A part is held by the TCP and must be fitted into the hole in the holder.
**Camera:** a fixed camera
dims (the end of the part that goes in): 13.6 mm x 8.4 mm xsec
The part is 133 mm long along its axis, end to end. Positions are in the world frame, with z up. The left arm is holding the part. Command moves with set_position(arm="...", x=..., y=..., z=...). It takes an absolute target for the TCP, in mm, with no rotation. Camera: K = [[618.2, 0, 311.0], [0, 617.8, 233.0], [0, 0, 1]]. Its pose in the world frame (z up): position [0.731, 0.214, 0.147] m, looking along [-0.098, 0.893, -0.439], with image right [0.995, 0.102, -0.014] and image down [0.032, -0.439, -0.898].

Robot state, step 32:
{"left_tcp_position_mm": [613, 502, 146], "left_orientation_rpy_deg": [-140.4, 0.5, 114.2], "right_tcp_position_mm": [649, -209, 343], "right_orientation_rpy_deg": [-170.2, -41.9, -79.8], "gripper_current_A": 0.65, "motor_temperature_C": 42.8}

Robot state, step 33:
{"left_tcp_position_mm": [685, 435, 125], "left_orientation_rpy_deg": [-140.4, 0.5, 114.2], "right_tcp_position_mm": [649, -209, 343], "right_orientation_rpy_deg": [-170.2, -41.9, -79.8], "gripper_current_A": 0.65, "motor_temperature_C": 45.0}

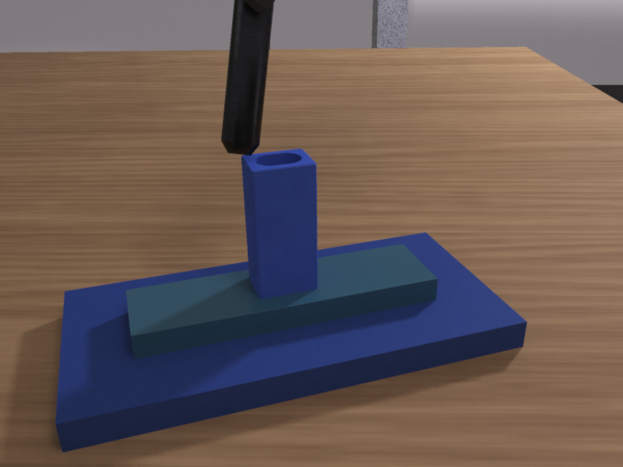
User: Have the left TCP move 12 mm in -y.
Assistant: set_position(arm="left", x=685, y=423, z=125)
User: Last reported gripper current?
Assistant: 0.65 A
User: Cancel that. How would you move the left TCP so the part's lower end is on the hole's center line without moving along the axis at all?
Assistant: set_position(arm="left", x=698, y=441, z=125)
